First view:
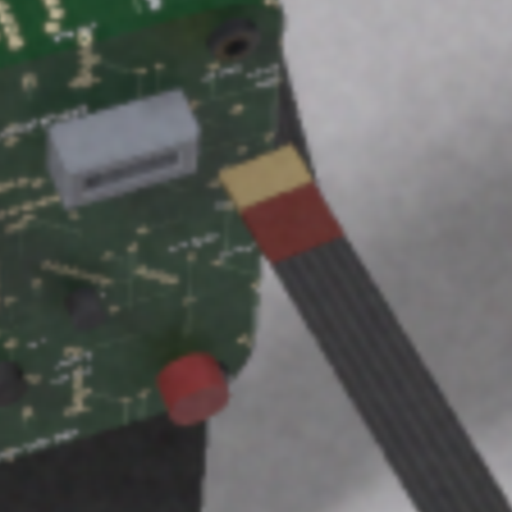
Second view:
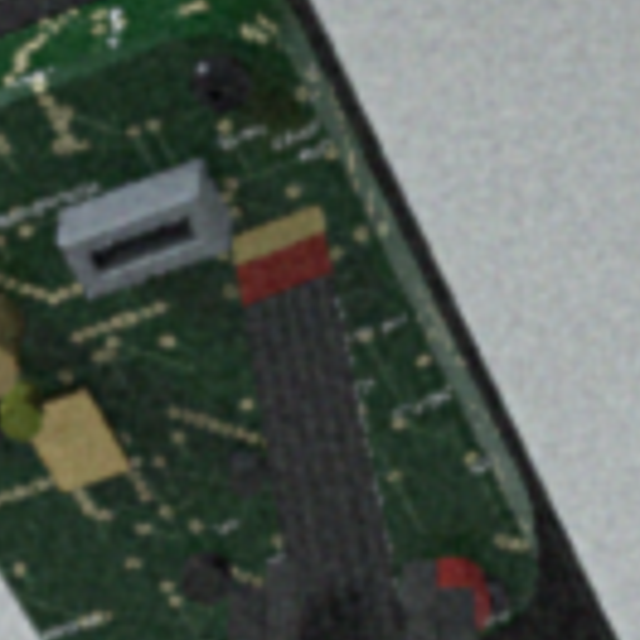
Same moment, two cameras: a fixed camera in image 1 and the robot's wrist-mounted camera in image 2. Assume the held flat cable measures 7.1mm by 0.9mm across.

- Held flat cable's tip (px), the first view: [255, 161]
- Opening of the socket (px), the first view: [133, 173]
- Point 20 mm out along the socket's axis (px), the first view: [216, 365]
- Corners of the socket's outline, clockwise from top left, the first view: [87, 179], [179, 152], [179, 167], [87, 194]
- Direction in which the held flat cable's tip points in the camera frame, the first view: [-0.43, -0.67, 0.60]
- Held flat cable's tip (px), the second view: [276, 226]
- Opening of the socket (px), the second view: [143, 247]
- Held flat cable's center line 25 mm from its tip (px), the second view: [308, 401]
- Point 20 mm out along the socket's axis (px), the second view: [131, 393]
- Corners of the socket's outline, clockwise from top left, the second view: [89, 254], [186, 219], [198, 241], [101, 276]
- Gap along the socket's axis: 1.4 mm
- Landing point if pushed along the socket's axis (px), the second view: [276, 217]
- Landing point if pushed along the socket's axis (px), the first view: [249, 149]
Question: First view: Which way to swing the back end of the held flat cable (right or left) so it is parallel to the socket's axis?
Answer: Left
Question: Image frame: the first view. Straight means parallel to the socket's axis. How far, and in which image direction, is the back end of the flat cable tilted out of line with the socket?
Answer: 6° to the right
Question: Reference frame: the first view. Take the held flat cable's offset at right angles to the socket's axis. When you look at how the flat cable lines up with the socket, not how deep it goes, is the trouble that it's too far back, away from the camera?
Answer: Yes
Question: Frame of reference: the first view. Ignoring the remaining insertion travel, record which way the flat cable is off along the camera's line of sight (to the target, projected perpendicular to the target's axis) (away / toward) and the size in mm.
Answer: Away, 4.3 mm
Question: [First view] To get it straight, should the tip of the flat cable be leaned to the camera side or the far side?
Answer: Lean it 2° to the far side.
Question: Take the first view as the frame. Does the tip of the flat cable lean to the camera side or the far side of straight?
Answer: It leans to the camera side, by 2°.
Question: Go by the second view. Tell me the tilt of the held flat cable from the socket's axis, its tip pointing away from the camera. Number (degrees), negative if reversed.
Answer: +3
